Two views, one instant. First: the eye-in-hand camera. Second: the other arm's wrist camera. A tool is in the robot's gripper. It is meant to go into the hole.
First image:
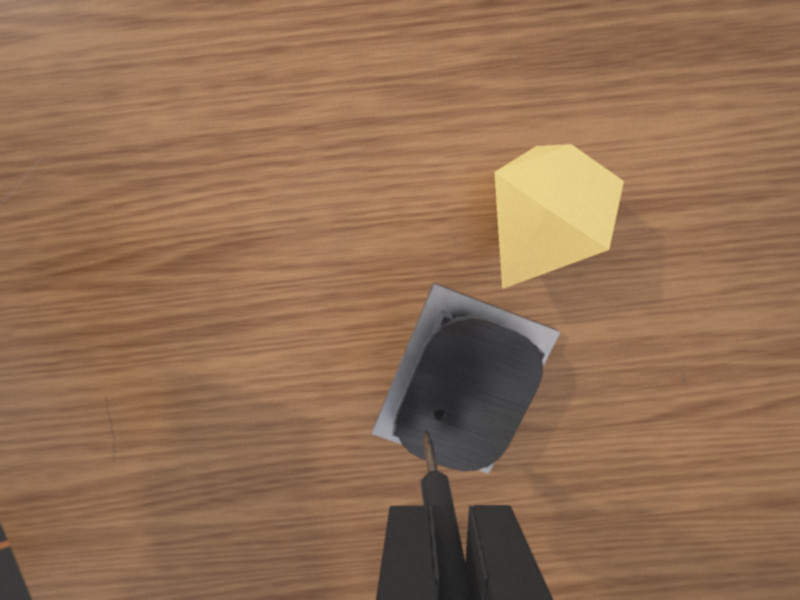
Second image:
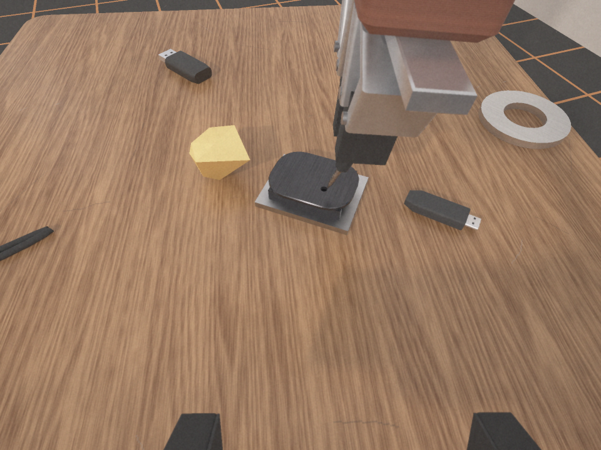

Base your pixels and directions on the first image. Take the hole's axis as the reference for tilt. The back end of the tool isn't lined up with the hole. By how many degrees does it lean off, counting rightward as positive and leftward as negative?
+2°
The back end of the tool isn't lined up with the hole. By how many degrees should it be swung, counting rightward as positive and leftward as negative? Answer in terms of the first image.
-2°
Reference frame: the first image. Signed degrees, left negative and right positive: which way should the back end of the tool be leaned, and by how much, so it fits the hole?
-2°
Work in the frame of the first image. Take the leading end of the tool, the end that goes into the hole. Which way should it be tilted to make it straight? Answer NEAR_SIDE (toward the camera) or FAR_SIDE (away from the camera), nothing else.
FAR_SIDE
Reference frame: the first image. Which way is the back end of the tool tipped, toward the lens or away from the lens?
Away from the lens
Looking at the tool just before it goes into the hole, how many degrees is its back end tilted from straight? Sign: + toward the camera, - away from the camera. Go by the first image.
-24°
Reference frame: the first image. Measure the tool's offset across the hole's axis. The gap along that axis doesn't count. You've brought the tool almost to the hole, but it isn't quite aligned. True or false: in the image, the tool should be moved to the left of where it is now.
False
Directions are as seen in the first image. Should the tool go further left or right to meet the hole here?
right
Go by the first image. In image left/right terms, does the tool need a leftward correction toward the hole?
No
